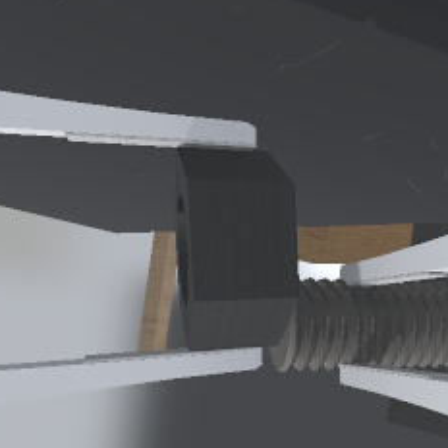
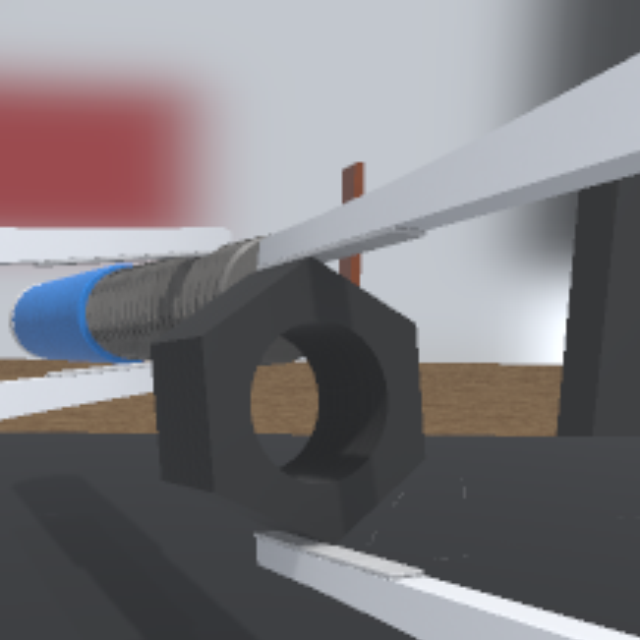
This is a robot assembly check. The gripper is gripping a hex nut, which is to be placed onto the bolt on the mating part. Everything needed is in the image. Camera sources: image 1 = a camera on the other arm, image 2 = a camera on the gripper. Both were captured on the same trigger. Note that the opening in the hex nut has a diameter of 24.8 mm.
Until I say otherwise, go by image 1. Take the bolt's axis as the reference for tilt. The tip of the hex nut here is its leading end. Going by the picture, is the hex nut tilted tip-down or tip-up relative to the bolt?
tip-up

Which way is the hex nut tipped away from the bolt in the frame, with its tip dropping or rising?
rising

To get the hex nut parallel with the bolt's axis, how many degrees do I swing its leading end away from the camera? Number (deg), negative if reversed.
0

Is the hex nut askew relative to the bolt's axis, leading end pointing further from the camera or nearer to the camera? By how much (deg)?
0°

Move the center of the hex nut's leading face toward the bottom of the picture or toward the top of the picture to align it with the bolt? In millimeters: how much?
down, 18 mm

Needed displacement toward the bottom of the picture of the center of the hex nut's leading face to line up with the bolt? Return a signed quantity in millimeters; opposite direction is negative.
18

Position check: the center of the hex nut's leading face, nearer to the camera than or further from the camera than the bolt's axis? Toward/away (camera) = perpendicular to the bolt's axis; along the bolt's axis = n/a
nearer

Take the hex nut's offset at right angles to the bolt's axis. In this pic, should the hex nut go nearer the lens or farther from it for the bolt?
Farther
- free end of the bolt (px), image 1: (277, 324)
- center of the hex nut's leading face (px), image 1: (274, 249)
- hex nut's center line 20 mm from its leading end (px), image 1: (184, 250)
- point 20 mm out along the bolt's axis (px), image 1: (193, 324)
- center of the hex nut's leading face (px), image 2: (258, 401)
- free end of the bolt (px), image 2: (279, 300)
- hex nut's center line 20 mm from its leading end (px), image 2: (321, 402)
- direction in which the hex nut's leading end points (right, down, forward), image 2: [-0.49, 0.00, 0.87]
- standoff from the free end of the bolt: 3 mm
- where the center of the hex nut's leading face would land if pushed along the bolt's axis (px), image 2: (251, 400)
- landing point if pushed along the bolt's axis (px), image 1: (285, 250)
